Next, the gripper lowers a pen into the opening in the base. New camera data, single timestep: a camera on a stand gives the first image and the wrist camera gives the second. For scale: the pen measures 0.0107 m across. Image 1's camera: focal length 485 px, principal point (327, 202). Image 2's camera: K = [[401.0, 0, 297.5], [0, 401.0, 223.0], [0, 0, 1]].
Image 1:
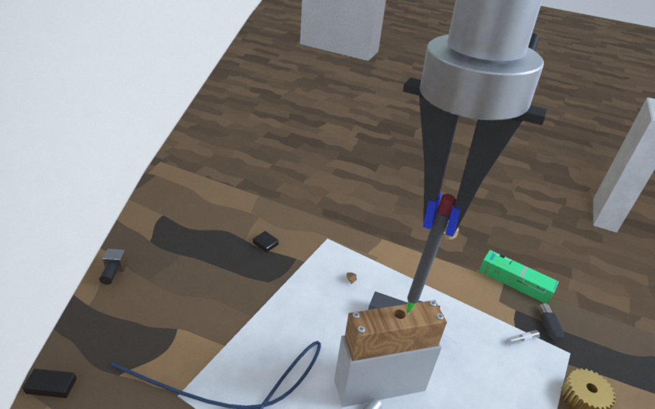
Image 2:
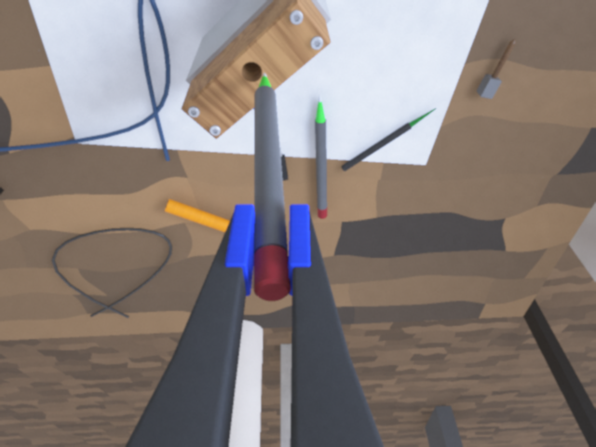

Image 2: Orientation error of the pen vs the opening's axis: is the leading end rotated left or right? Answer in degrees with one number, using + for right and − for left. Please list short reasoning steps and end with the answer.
Leading end at (264, 73)
50 mm back along its center line: (266, 122)
If it were straight, that would be at (261, 120)
The difference has a component of 5.1 px right
At about 2.23 px/mm, that's 5.1 / 2.23 = 2.3 mm
Its back end leans asin(2.3 / 50) = 3° that way, so its leading end points left
=> -3
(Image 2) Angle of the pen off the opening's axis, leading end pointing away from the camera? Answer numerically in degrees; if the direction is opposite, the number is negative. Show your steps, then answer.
Leading end at (264, 73)
50 mm back along its center line: (266, 122)
If it were straight, that would be at (261, 120)
The difference has a component of 0.6 px away from the camera
At about 1.98 px/mm, that's 0.6 / 1.98 = 0.3 mm
Its back end leans asin(0.3 / 50) = 0° that way
=> 0
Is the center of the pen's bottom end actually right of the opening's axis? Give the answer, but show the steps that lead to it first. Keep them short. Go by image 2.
Leading end at (264, 73), opening at (251, 72)
Gap along the axis ≈ 2.0 mm
Pushed straight in, it lands at (264, 72)
Its miss has a component of 12.6 px right
Scale that way ≈ 1.86 px/mm
Offset = 12.6 / 1.86 = 6.8 mm
=> yes
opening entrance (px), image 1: (399, 314)
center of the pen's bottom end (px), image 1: (406, 315)
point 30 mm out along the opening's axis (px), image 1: (405, 292)
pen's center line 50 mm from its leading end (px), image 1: (419, 280)
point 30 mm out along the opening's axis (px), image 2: (248, 97)
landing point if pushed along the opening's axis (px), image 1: (406, 317)
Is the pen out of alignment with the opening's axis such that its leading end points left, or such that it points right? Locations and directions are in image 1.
left
